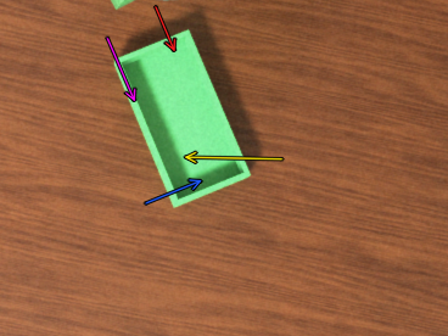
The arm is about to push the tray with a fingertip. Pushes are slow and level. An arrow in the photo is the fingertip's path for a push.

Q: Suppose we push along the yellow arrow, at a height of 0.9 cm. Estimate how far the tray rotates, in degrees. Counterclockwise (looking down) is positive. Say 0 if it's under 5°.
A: -29
